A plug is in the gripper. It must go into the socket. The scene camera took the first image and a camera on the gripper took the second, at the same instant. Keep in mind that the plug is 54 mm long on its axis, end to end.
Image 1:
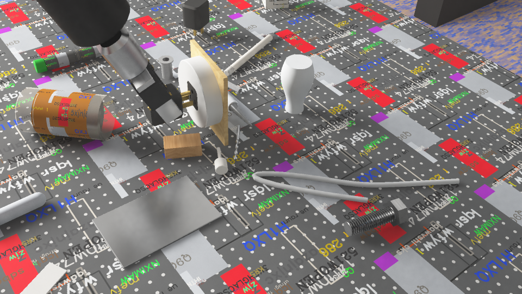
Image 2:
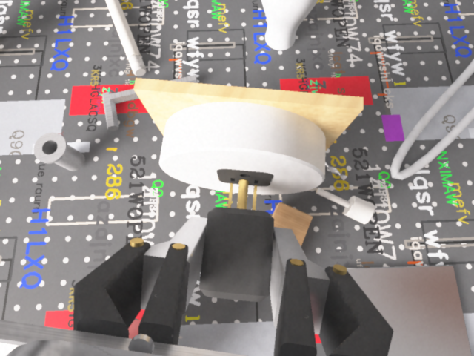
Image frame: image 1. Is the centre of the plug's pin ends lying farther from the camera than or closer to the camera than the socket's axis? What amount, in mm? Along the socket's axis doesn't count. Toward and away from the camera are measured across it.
Farther, 0.2 mm
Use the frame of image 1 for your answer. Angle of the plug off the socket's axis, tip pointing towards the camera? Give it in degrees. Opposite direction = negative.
-0.1
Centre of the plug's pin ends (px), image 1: (190, 96)
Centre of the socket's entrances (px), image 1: (192, 95)
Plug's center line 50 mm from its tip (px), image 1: (150, 108)
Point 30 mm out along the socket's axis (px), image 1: (168, 102)
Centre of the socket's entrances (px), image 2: (244, 178)
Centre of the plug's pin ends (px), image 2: (243, 182)
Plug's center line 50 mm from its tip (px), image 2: (234, 285)
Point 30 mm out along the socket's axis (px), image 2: (239, 237)
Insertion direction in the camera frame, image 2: [0.10, -0.96, 0.25]
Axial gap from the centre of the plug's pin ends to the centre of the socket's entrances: 2.3 mm
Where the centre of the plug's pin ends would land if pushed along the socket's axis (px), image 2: (244, 178)
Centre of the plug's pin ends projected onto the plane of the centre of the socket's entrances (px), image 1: (192, 95)
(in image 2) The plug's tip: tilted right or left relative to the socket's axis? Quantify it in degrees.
Left, 0.1 degrees
